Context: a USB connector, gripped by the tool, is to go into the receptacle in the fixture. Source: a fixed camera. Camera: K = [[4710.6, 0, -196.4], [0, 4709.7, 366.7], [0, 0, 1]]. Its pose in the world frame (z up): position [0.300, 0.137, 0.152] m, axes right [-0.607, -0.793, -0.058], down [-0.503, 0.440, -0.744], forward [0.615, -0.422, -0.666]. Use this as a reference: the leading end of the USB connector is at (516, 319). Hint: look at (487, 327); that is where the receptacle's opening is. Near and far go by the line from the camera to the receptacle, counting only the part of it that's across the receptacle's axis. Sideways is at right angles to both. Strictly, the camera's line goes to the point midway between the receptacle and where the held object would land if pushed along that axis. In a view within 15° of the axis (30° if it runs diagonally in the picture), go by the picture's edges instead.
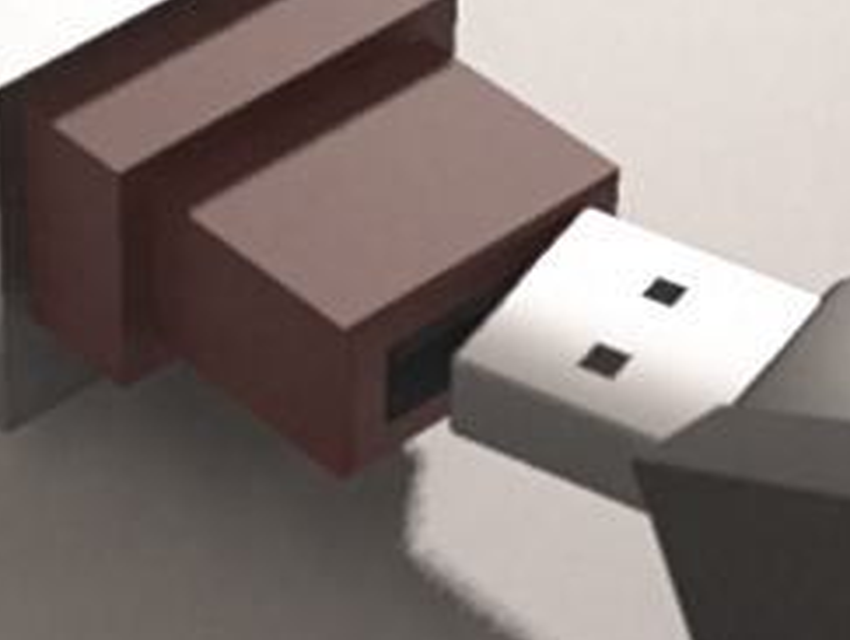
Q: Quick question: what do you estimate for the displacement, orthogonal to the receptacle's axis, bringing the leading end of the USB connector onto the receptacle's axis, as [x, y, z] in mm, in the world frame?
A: [0.0, 0.0, -1.7]
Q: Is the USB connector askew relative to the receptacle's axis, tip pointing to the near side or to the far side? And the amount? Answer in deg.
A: near side, 10°
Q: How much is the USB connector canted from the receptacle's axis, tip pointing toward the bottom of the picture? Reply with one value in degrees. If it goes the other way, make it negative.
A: 13
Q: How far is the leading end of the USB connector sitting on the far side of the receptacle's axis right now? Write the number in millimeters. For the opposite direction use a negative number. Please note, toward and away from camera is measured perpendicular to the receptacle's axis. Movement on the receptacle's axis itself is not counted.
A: -1.3
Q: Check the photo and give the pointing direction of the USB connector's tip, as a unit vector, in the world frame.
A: [0.96, 0.28, 0.00]
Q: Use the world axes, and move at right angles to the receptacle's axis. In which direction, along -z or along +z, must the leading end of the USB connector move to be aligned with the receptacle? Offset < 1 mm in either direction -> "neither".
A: -z
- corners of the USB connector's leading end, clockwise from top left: (587, 205), (582, 282), (445, 434), (448, 357)
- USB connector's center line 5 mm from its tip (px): (617, 359)
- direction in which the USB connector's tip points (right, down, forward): [-0.80, -0.36, 0.48]
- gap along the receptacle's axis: 1.8 mm
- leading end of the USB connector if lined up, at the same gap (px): (515, 347)
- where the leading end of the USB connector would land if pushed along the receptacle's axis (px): (488, 299)
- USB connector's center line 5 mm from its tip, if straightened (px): (597, 376)
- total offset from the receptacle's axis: 1.7 mm
